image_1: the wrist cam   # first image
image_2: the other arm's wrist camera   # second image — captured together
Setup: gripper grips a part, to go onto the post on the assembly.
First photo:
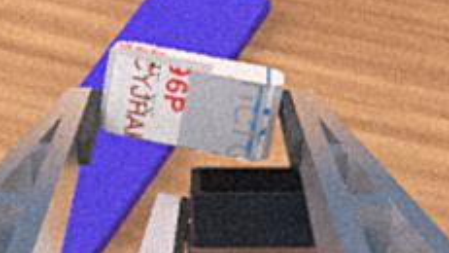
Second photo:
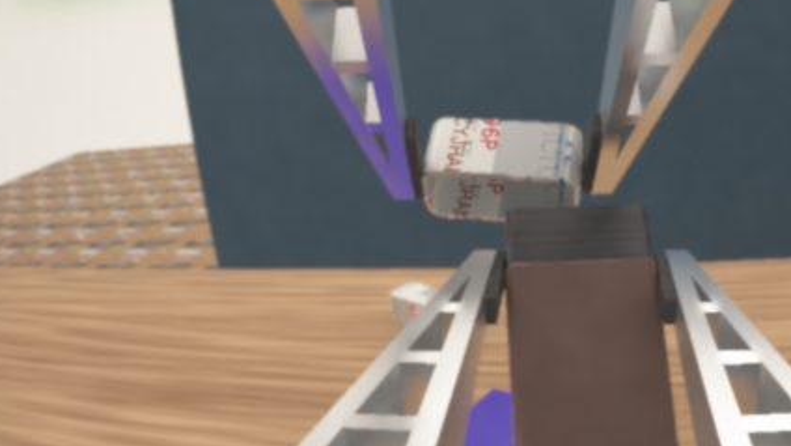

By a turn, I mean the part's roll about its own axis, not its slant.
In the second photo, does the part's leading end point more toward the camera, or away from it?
toward
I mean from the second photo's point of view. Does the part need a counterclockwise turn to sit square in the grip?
no
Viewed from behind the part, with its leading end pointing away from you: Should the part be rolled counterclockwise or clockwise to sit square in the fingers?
counterclockwise
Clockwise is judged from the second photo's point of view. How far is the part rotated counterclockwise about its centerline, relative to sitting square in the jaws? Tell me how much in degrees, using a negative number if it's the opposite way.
5
